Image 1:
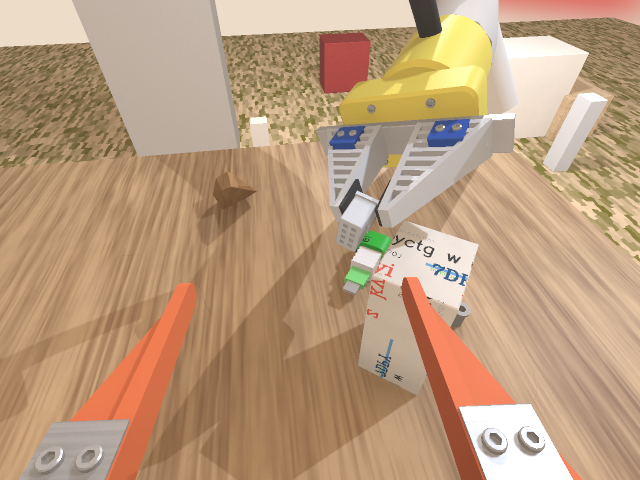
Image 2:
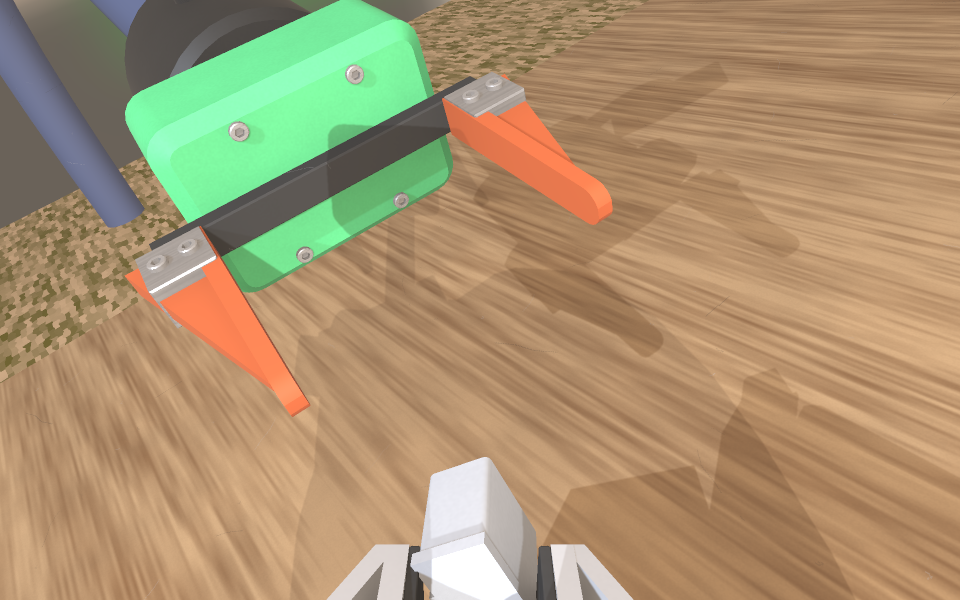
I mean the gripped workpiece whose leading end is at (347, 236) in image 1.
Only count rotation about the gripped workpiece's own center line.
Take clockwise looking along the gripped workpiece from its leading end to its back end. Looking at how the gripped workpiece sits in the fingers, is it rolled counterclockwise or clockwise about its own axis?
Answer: Clockwise
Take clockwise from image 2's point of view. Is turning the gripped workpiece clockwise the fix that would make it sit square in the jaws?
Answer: Yes
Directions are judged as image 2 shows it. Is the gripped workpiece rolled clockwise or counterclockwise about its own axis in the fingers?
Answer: Counterclockwise
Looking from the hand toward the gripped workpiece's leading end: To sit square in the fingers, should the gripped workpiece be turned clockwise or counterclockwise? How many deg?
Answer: Clockwise, 25.9 degrees
